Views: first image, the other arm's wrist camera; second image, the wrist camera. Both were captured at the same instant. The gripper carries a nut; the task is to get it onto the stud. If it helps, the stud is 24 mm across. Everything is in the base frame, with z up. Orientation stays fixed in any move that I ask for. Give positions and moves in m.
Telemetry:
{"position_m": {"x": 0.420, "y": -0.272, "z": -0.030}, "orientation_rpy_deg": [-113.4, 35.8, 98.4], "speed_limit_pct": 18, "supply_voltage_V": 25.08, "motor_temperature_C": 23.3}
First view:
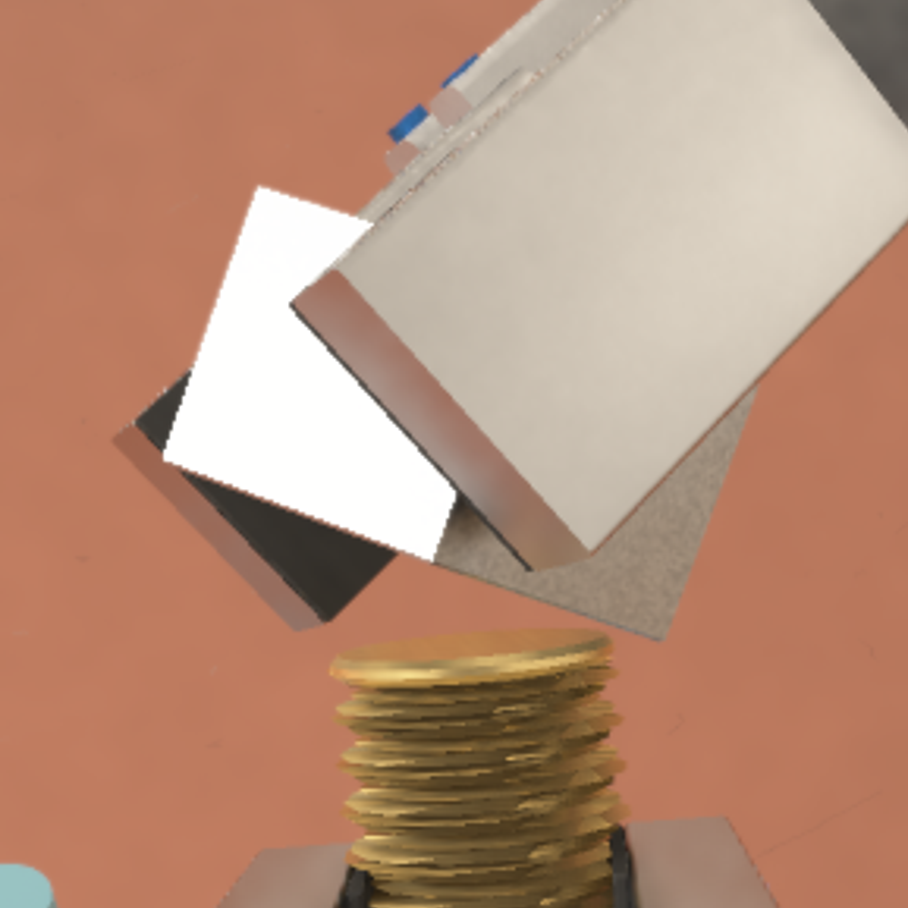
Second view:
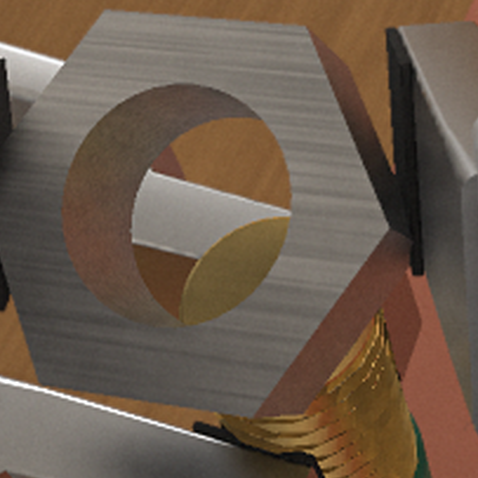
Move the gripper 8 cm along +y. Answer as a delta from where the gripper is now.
{"x": 0.000, "y": 0.080, "z": 0.000}
